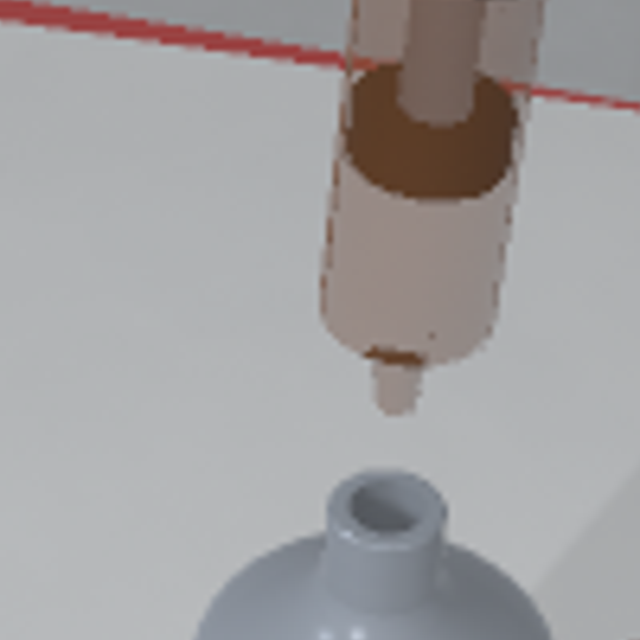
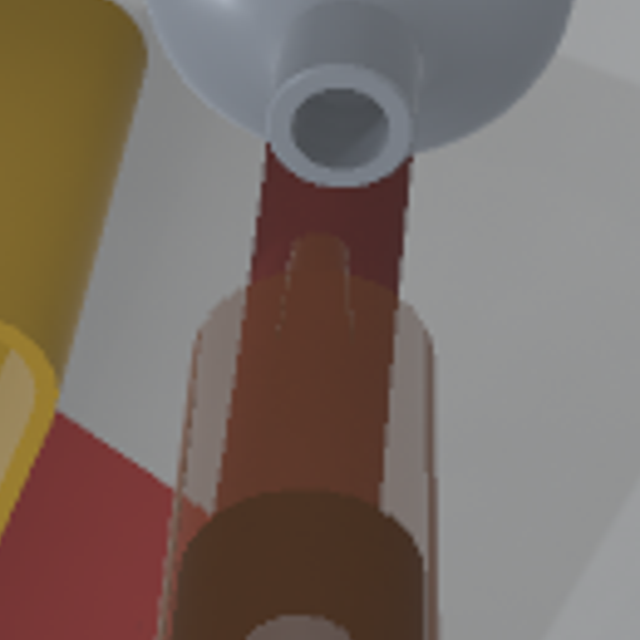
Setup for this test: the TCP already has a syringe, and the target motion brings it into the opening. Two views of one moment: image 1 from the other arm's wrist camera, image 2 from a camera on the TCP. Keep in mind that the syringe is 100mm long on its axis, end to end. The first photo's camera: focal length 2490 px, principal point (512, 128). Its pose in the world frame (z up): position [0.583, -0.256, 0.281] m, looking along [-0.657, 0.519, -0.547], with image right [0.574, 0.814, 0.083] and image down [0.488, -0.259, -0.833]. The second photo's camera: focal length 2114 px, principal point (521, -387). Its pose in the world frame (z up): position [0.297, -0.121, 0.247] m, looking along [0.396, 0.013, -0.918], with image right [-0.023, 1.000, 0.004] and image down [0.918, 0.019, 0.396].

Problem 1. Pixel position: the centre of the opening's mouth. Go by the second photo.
(340, 129)
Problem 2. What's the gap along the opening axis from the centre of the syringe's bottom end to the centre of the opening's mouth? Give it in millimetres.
15.7 mm
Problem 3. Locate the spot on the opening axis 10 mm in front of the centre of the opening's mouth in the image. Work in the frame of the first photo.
(392, 437)
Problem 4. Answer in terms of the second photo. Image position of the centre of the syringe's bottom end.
(319, 255)
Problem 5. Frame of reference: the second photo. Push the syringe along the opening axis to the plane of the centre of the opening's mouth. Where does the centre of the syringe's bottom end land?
(334, 135)
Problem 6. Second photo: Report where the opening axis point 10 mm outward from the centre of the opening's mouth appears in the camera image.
(331, 203)
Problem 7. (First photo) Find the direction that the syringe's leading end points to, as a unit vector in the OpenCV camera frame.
[-0.13, 0.84, 0.53]
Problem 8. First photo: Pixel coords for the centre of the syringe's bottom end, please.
(394, 402)
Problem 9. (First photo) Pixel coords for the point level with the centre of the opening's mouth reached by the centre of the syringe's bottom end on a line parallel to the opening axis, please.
(386, 511)
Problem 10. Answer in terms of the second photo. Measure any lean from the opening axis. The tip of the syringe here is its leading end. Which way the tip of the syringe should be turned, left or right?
It should be turned to the right.
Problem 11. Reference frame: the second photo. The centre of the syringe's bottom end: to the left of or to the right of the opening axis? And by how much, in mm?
Left, 0.5 mm
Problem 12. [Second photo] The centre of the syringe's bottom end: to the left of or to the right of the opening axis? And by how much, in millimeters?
Left, 0.5 mm
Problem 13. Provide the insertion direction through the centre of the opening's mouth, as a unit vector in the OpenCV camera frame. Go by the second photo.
[0.00, -0.40, 0.92]
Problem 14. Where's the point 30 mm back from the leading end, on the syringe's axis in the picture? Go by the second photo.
(303, 554)
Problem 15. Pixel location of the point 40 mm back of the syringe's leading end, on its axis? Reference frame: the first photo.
(437, 87)
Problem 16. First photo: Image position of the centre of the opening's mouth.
(387, 506)
